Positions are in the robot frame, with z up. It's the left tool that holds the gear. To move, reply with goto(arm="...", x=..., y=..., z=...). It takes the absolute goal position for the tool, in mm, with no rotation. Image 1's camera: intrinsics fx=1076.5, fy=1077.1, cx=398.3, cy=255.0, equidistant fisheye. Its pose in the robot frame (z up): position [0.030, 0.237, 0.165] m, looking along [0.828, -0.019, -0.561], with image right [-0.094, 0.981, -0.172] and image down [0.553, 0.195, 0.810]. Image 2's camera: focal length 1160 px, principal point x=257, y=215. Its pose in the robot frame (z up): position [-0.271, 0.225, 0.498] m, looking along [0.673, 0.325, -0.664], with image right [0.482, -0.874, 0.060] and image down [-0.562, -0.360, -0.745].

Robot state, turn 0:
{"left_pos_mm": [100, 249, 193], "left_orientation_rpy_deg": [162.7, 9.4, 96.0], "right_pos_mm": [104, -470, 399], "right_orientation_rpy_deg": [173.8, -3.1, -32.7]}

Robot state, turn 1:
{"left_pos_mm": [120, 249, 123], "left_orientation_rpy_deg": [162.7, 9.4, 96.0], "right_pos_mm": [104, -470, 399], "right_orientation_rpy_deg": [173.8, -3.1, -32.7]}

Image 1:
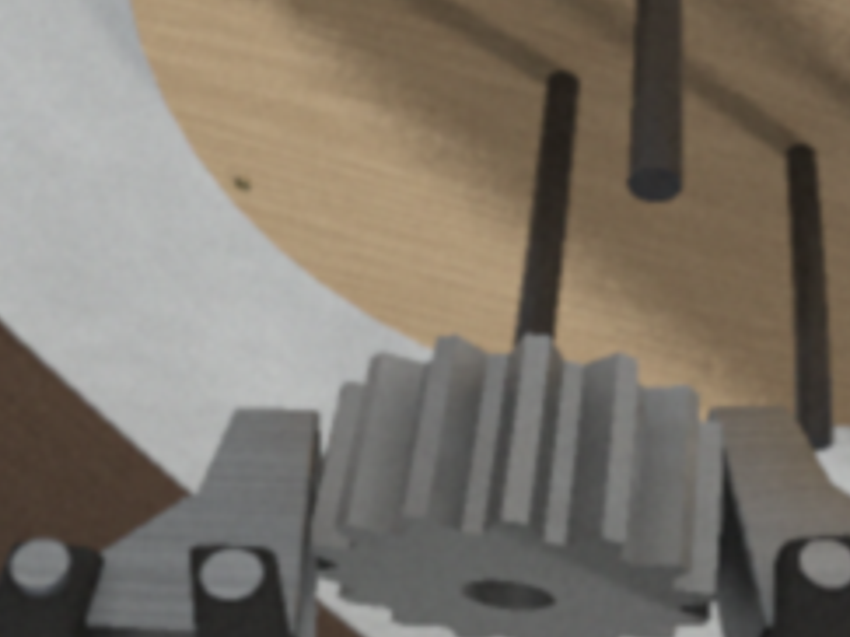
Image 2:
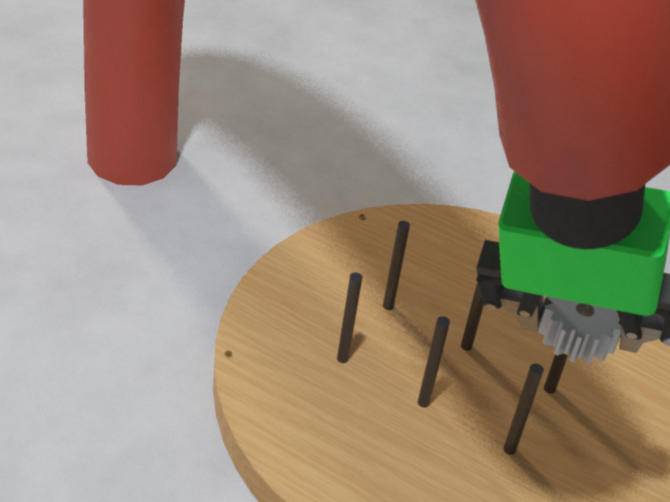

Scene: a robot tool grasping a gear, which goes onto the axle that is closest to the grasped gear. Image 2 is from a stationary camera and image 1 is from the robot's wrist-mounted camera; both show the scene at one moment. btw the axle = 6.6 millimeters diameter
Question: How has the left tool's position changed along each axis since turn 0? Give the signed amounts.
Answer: [20, 0, -70]

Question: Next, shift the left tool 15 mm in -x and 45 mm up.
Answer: goto(arm="left", x=105, y=249, z=168)

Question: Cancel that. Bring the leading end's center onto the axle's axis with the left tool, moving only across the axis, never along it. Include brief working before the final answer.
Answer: Now at [120, 249, 123]
Move by [6, 12, 0]
x: 120 + 6 = 126
y: 249 + 12 = 261
z: 123 + 0 = 123
Answer: goto(arm="left", x=126, y=261, z=123)
